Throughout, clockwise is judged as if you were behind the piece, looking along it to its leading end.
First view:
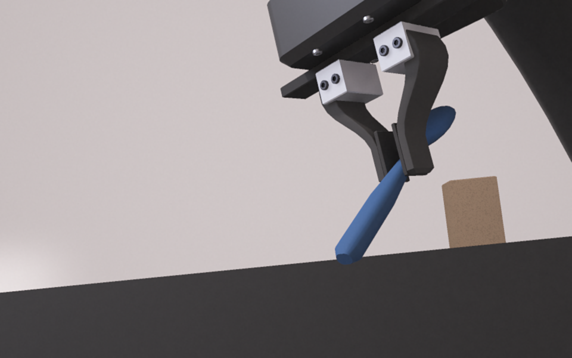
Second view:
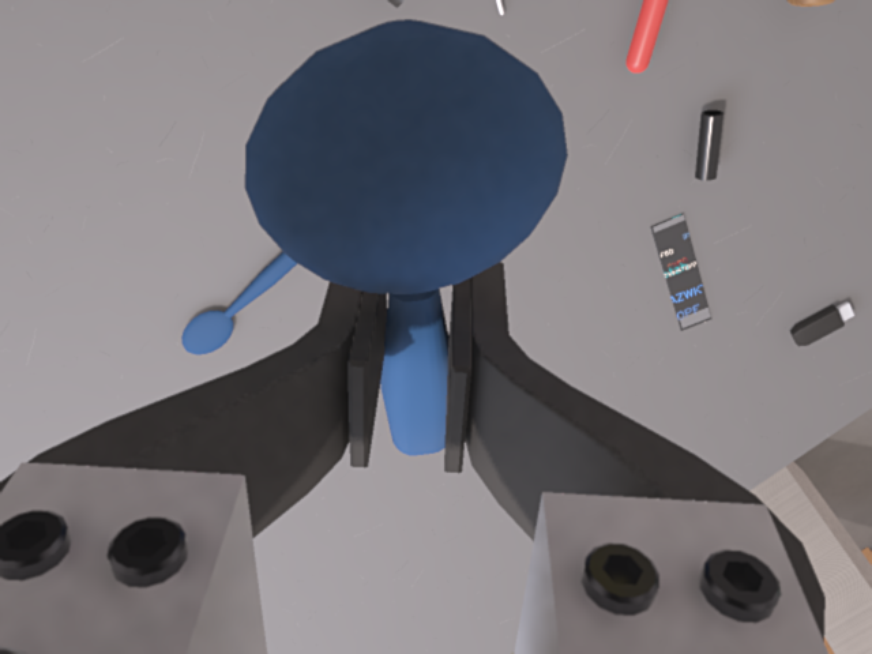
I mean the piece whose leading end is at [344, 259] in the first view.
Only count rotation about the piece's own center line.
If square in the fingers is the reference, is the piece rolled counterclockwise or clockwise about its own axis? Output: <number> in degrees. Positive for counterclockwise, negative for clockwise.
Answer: 10
